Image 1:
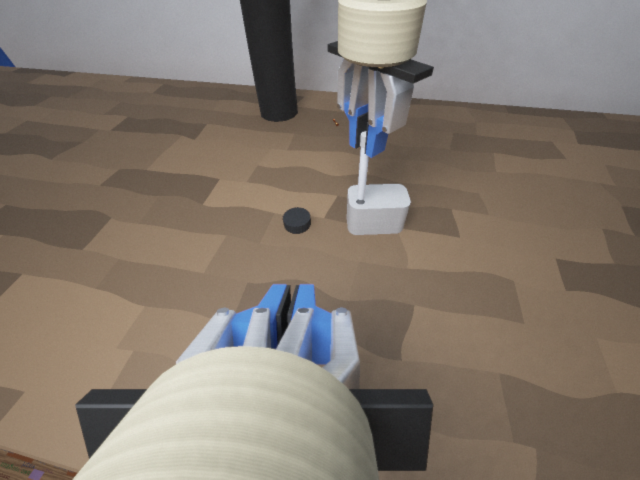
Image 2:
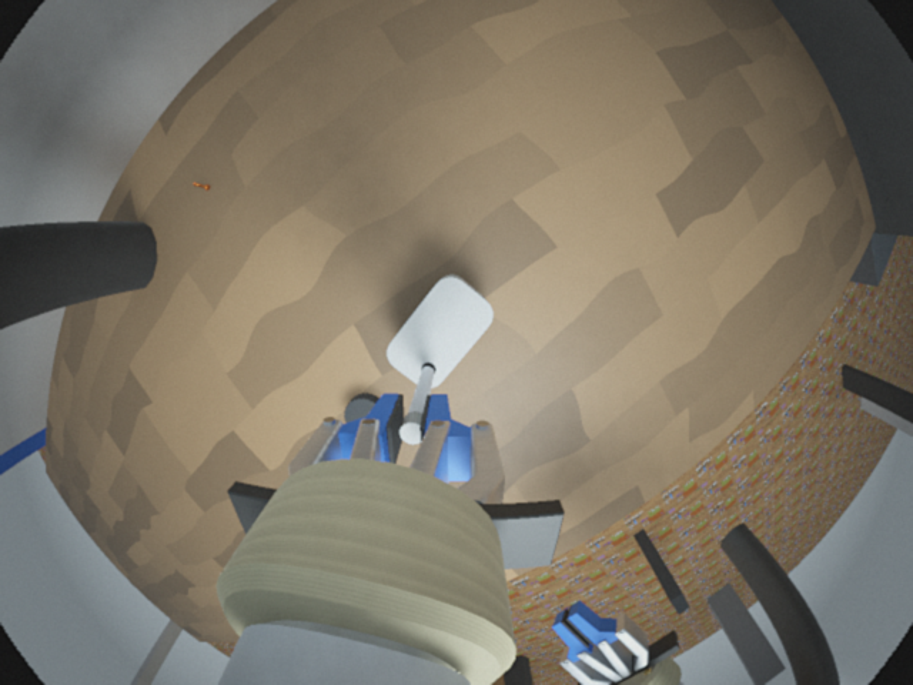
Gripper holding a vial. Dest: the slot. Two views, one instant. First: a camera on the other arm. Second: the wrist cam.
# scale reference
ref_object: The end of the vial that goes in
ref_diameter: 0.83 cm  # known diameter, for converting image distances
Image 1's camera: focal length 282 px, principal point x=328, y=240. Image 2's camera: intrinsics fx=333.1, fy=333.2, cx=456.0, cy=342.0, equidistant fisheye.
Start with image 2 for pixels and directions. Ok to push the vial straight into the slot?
Yes. It's lined up and straight, so guide it straight in.
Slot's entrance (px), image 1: x=360, y=201
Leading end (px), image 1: x=360, y=197
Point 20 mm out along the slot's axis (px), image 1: x=361, y=188
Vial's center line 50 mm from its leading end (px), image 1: x=364, y=159
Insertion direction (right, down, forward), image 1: [0.01, 0.64, 0.77]
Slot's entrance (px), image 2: x=428, y=369
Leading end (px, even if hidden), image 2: x=427, y=372
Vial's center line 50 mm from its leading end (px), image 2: x=419, y=406
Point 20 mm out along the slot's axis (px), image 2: x=425, y=380
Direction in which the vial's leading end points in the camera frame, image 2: [0.00, -0.25, 0.97]
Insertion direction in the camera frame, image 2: [0.00, -0.24, 0.97]
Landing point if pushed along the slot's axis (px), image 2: x=428, y=369
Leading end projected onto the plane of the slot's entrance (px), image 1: x=360, y=201
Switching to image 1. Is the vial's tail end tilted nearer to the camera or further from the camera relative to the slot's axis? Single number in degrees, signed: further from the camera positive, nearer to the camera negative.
0
